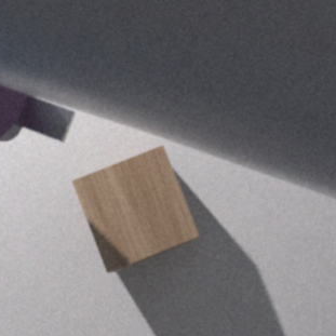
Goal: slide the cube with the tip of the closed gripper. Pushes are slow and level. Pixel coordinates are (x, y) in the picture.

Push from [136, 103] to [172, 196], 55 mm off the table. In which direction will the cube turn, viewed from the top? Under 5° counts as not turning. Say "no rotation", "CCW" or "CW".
CW
